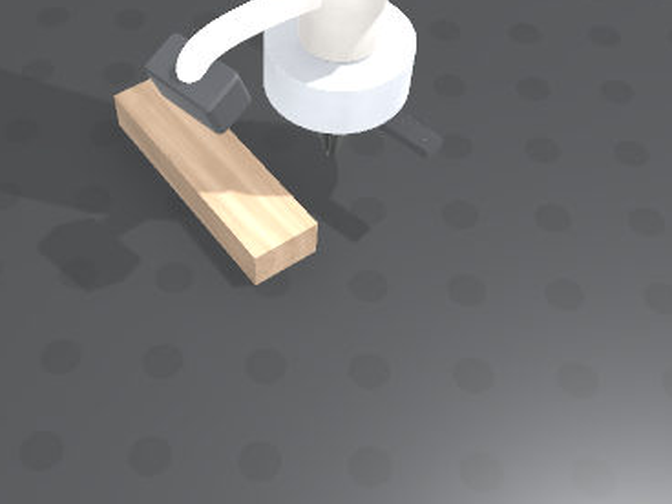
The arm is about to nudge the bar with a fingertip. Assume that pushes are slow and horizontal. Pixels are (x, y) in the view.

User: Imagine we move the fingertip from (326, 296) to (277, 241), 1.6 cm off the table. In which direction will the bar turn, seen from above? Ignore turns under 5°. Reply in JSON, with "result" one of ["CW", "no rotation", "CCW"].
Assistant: {"result": "no rotation"}
